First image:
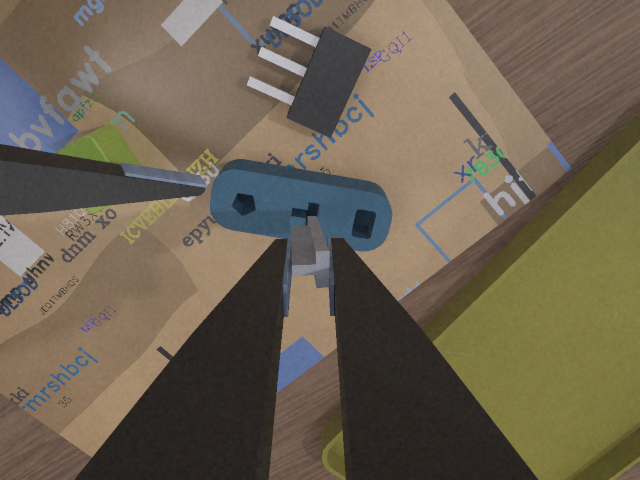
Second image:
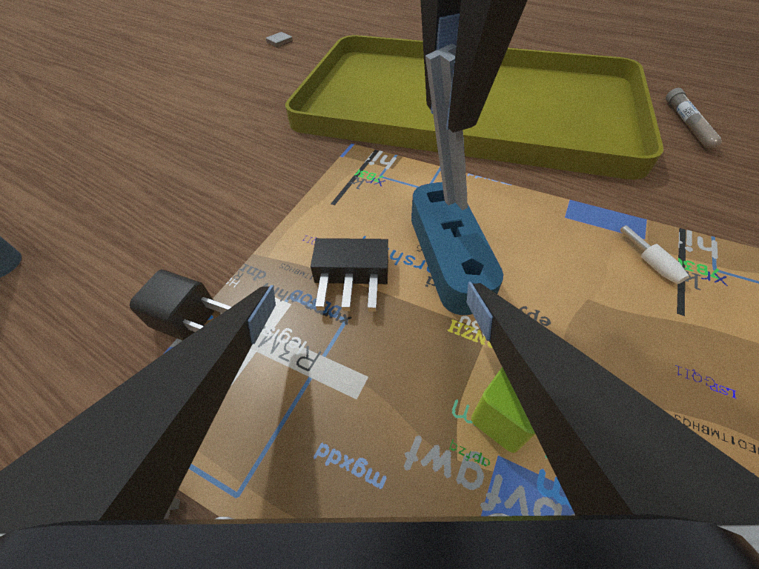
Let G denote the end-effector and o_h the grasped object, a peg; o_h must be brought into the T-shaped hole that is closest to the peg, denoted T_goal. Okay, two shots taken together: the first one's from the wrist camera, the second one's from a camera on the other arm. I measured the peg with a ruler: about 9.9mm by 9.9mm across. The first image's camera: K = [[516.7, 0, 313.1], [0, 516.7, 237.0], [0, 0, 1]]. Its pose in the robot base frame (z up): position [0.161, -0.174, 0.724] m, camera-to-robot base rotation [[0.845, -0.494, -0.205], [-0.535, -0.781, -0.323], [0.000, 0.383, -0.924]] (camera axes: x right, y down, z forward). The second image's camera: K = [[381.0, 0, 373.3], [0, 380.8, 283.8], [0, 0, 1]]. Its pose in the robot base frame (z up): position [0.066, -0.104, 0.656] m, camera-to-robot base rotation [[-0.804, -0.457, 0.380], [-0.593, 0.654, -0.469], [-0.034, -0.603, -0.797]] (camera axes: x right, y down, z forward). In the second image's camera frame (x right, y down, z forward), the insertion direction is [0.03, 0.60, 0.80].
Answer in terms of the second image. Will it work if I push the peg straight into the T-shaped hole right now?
Not yet. Tilt the peg's back end 11° to the right and 5° further from the camera, pivoting on its tip. Turn it 11° clockwise, as seen from its back end. Then guide it straight in.
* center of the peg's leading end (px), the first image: (303, 228)
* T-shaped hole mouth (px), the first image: (304, 214)
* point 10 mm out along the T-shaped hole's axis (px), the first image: (303, 222)
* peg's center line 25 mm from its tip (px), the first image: (305, 240)
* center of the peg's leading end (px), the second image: (459, 202)
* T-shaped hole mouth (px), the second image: (454, 228)
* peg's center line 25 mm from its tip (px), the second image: (455, 158)
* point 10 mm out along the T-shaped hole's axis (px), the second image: (457, 213)
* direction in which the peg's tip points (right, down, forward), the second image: [0.25, 0.56, 0.79]
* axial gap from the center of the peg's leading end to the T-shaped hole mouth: 16 mm
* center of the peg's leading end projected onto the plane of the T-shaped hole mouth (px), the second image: (454, 228)
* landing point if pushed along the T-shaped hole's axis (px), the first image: (304, 214)
